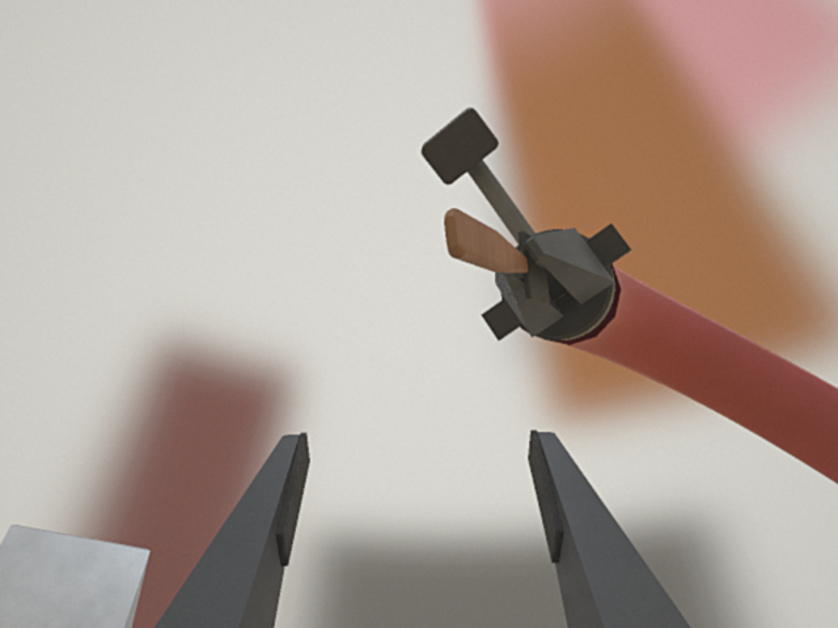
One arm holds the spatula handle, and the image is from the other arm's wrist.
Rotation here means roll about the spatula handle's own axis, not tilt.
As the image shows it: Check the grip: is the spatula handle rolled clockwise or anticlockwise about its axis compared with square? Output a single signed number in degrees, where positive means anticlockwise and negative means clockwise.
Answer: -27
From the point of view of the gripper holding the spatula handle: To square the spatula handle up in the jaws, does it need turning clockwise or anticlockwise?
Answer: clockwise
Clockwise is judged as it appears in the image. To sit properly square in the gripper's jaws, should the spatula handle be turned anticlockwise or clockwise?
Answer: anticlockwise
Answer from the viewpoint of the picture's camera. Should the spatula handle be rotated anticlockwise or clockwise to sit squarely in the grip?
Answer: anticlockwise
